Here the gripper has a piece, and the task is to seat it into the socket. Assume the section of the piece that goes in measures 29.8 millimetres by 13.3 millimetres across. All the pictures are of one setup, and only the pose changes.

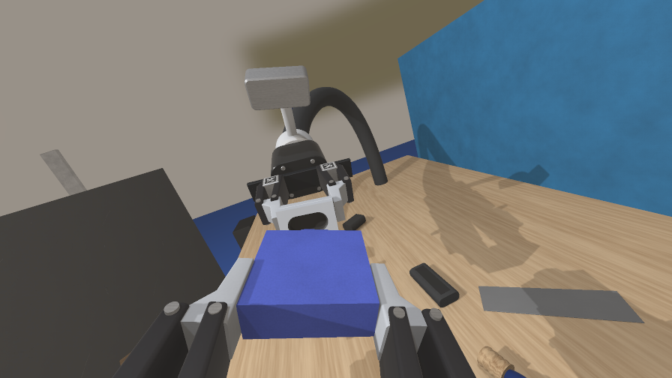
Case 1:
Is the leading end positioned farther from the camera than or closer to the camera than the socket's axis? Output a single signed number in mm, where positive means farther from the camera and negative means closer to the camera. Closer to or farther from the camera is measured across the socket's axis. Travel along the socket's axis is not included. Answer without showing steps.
-1

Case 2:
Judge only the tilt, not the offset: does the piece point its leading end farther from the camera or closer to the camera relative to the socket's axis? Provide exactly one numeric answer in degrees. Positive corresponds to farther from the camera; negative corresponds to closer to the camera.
-15

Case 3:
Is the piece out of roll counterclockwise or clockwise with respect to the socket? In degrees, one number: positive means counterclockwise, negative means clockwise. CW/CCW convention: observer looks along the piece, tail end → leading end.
-12

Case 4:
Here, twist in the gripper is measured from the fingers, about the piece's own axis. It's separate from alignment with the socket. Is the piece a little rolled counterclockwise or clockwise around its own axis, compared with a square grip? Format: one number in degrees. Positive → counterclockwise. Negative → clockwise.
3
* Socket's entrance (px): (308, 223)
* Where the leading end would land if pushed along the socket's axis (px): (316, 223)

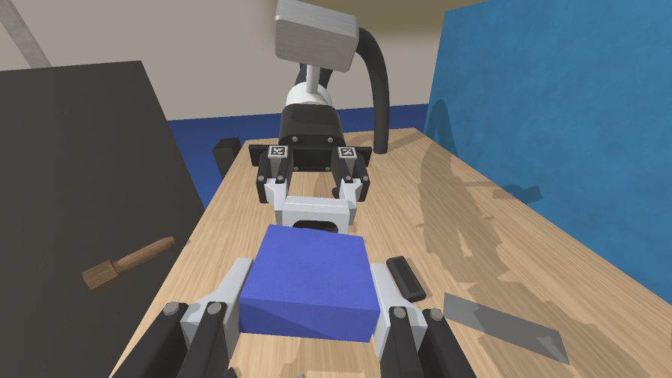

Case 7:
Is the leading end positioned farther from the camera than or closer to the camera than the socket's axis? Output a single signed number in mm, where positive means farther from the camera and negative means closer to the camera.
0

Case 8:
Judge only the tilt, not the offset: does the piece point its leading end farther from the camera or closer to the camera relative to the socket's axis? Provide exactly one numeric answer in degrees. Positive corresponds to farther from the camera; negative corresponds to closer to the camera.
0

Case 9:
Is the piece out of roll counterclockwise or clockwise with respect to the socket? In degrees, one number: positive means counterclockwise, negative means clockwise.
-6

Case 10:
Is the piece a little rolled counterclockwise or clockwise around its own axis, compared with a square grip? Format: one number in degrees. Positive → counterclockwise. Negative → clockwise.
-6
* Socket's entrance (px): (315, 230)
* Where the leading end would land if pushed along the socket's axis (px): (315, 230)

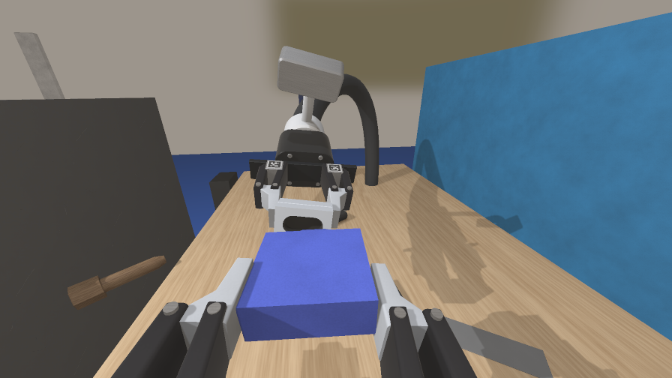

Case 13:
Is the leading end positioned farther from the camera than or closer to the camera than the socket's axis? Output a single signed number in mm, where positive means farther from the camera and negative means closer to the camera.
-7

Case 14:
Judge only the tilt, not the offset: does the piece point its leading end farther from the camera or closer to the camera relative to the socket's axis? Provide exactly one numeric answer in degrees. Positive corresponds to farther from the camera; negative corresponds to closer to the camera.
-10

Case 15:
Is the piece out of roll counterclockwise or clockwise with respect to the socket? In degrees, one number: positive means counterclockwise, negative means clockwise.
9

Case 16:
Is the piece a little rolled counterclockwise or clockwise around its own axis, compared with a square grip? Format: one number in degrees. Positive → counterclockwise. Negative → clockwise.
7
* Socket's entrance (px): (303, 225)
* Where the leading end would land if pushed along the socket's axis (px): (316, 219)

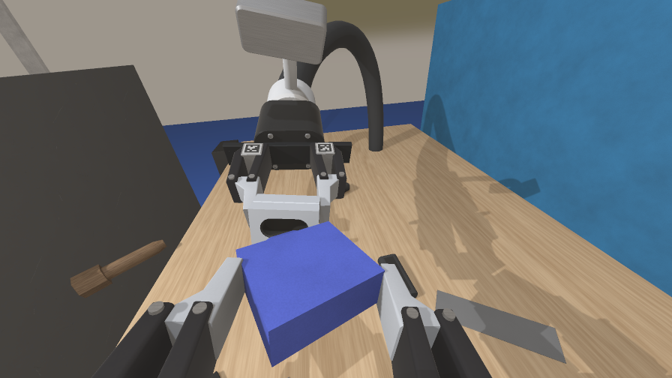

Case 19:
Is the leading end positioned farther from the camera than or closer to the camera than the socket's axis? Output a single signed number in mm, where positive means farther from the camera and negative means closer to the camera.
4

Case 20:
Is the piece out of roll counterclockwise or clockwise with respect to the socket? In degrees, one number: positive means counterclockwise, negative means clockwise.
1

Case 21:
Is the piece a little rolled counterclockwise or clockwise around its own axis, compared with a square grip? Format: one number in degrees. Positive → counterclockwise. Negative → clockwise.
3
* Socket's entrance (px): (284, 228)
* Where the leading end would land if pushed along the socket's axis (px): (284, 233)

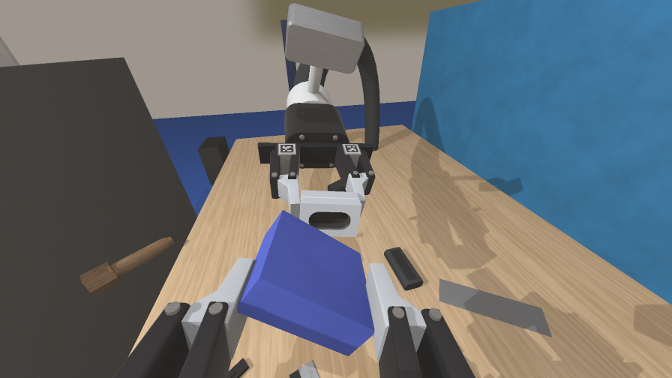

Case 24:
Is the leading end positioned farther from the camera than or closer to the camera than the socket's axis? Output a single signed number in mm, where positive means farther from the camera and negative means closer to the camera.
-2

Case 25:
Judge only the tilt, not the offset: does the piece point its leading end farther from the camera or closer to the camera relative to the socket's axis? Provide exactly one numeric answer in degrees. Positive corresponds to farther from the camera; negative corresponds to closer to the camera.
1

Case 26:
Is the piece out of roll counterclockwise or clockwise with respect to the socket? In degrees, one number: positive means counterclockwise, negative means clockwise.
-30

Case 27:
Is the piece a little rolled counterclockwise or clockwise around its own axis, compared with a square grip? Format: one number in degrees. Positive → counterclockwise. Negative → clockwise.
-30
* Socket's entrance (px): (329, 221)
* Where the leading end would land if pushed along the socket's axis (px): (314, 220)

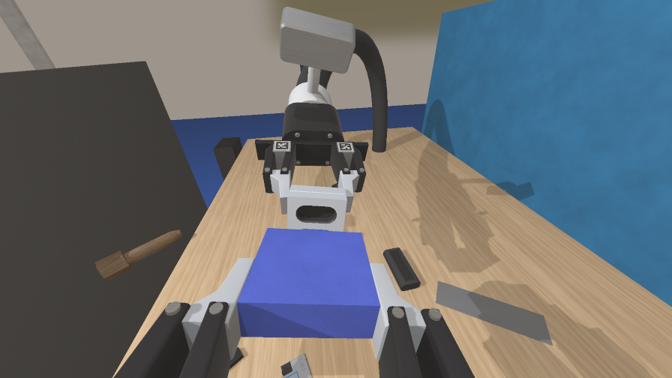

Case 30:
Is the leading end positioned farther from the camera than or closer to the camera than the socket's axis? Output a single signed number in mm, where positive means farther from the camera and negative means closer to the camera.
0

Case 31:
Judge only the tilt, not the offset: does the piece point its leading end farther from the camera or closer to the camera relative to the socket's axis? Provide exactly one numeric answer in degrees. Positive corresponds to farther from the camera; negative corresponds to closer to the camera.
0

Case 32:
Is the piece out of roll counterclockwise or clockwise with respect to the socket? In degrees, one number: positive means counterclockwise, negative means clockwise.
0

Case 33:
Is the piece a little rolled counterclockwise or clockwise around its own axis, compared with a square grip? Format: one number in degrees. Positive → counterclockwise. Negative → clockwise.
0
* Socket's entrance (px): (316, 214)
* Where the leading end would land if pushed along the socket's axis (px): (316, 214)

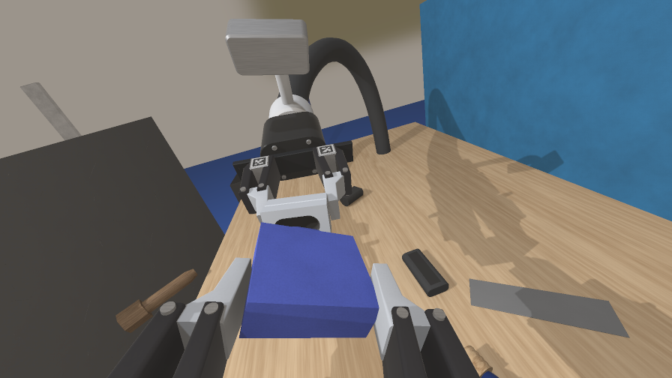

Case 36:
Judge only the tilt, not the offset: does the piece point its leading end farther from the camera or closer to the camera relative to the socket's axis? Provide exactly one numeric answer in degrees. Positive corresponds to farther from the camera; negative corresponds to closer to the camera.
-4

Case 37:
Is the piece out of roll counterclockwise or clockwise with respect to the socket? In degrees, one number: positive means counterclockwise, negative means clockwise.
-25

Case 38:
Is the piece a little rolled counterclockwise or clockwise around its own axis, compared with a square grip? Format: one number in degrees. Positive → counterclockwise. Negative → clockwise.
-13
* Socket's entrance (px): (297, 227)
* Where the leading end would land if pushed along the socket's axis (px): (305, 228)

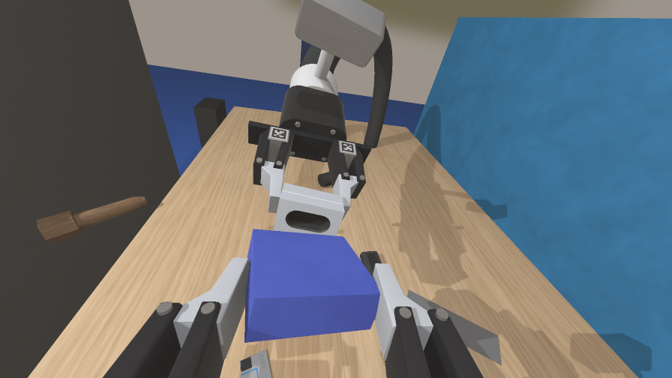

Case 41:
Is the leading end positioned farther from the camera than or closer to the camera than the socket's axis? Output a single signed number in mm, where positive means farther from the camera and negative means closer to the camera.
6

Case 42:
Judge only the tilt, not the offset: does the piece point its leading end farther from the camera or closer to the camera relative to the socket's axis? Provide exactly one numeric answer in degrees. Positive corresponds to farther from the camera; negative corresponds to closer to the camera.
11

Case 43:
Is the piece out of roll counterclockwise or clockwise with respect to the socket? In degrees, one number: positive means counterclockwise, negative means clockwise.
-2

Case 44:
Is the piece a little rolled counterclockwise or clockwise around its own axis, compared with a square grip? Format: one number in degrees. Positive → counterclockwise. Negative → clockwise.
-12
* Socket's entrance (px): (308, 221)
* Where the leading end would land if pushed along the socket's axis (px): (297, 227)
